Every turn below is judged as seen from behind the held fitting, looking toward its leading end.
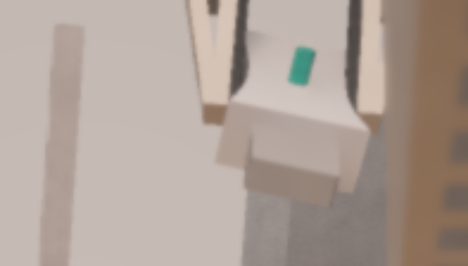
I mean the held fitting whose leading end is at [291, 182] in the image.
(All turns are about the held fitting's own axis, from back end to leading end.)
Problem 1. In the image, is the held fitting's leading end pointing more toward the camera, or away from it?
Toward
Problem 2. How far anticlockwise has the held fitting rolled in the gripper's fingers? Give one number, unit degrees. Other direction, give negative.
+9
